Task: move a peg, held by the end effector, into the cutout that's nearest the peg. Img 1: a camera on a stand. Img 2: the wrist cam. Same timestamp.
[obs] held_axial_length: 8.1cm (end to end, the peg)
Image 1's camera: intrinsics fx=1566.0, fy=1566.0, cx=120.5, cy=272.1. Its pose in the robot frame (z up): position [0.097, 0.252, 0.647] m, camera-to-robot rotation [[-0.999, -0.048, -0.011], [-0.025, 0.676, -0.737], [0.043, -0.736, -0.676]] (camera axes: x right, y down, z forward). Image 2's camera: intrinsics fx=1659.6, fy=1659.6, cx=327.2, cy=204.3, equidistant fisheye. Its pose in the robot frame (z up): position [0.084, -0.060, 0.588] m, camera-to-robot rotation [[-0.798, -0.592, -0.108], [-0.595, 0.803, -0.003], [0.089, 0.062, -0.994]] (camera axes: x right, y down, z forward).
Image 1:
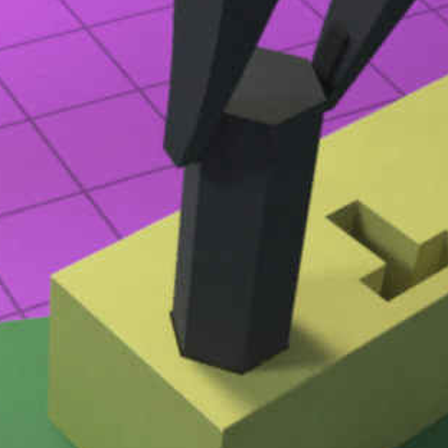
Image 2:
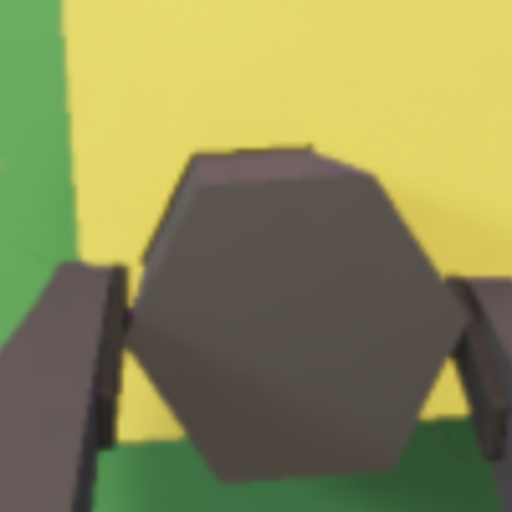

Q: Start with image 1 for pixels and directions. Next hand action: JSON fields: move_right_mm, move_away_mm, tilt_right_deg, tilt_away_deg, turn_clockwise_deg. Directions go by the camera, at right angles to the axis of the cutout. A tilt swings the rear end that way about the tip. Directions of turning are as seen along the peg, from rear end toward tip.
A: {"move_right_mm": -0.2, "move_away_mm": -0.1, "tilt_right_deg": 0, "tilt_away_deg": 0, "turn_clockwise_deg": 0}
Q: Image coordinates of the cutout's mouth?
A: (228, 329)
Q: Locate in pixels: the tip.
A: (229, 329)
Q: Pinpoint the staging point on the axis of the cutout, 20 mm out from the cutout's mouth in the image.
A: (235, 275)
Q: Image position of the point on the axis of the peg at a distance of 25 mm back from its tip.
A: (237, 260)
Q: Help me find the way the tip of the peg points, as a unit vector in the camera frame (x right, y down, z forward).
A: [-0.04, 0.73, 0.68]
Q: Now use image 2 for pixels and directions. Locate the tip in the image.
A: (259, 253)
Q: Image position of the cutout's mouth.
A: (258, 252)
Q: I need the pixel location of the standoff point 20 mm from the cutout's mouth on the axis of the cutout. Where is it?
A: (265, 266)
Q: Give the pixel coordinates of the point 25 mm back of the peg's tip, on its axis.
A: (268, 270)
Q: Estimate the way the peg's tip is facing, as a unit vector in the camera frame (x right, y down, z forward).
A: [-0.08, -0.06, 0.99]
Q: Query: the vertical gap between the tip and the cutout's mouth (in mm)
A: 0 mm
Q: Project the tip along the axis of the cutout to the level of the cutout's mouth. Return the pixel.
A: (259, 253)
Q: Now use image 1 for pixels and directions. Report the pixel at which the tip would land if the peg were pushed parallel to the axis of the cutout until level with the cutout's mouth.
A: (229, 329)
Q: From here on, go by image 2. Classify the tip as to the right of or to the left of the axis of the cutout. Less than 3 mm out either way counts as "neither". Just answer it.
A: neither
